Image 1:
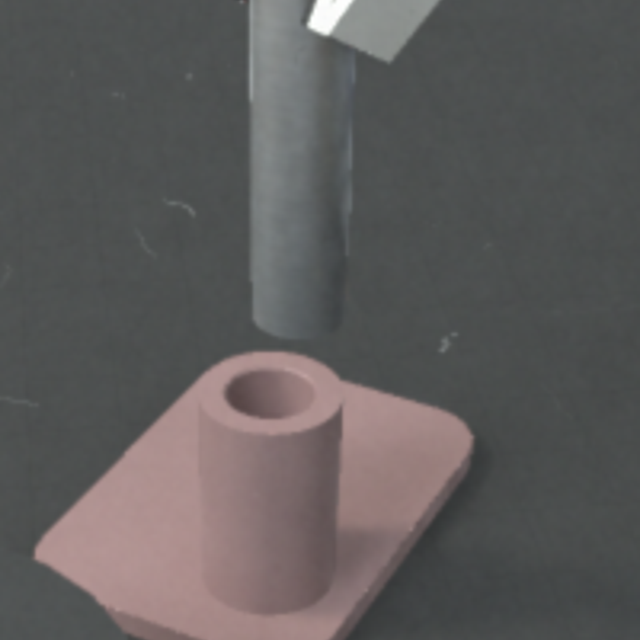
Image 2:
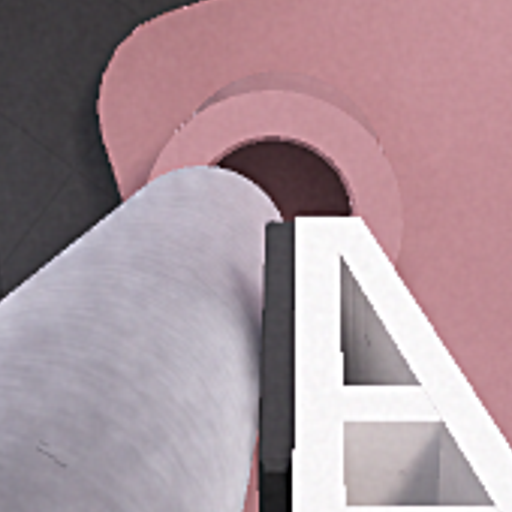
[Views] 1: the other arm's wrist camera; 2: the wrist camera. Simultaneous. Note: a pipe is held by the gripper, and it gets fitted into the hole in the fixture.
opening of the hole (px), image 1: [270, 391]
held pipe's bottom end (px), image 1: [299, 312]
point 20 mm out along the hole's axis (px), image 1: [271, 292]
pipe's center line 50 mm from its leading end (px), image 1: [303, 21]
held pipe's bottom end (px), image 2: [201, 254]
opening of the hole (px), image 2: [272, 220]
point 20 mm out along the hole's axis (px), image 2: [267, 250]
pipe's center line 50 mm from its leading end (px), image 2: [140, 355]
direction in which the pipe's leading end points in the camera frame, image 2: [0.01, 0.01, 1.00]
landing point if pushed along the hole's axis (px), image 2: [212, 226]
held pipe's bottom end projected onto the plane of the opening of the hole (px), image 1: [296, 404]
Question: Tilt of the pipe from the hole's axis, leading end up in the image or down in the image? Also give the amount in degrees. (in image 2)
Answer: down, 1.6 deg
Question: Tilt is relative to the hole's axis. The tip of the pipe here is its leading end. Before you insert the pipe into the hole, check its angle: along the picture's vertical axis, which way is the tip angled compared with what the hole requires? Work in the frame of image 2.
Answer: Down
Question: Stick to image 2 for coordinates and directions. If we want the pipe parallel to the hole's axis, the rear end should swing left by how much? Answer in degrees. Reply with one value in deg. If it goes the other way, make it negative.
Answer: -0.7
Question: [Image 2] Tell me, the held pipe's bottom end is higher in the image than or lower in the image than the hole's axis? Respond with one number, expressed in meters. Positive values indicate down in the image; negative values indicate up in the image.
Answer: +0.001
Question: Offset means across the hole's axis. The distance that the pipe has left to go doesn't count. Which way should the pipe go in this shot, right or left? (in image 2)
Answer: It should go right.
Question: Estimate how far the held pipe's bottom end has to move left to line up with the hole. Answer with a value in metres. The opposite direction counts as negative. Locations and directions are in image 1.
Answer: +0.005
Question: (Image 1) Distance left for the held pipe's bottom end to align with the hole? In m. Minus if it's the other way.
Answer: +0.005
